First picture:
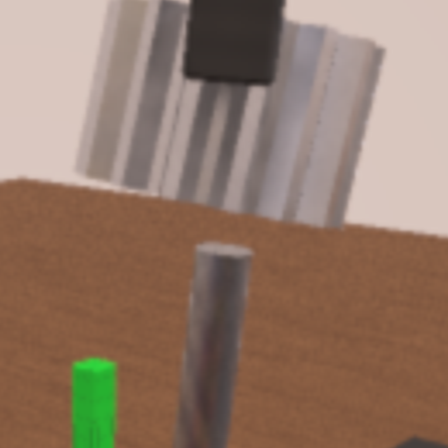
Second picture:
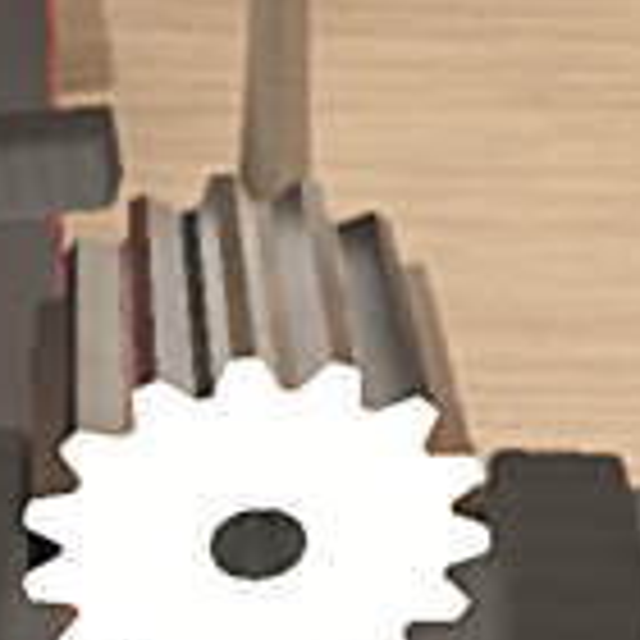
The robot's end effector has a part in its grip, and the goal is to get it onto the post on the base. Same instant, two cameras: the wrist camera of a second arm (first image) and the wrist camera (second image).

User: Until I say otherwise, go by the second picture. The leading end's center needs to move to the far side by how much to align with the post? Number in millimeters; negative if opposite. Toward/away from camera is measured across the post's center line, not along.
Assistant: 2.2
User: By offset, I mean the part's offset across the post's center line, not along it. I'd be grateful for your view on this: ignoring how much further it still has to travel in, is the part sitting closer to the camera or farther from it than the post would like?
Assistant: closer
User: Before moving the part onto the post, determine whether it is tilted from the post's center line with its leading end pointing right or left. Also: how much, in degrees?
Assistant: 6 degrees left
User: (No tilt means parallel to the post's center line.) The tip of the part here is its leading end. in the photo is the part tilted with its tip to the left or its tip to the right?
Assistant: left
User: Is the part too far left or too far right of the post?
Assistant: left
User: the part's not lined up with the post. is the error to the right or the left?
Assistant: to the left
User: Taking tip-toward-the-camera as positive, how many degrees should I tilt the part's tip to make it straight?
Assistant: -6 degrees
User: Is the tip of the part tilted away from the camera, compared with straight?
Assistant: No
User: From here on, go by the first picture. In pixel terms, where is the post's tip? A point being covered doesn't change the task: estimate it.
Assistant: (224, 249)
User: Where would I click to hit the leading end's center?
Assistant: (206, 199)
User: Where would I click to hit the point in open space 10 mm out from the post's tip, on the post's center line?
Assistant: (237, 144)
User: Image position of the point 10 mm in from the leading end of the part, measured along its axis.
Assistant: (230, 91)
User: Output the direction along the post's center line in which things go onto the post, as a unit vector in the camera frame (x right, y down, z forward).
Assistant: [-0.08, 0.96, 0.27]
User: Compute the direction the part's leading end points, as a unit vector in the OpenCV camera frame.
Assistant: [-0.19, 0.97, 0.18]
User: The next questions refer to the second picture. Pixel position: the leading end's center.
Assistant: (235, 341)
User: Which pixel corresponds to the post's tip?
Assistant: (271, 326)
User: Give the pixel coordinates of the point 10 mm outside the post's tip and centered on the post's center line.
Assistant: (268, 426)
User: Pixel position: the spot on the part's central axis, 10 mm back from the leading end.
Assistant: (249, 461)
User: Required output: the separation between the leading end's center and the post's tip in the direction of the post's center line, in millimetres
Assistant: 4.9
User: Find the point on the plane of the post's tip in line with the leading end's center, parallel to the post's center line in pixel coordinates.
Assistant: (237, 294)
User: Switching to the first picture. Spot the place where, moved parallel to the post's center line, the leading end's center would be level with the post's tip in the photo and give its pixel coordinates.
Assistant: (199, 251)
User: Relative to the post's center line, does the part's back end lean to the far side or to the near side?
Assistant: Far side
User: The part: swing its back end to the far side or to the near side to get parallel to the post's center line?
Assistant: Near side
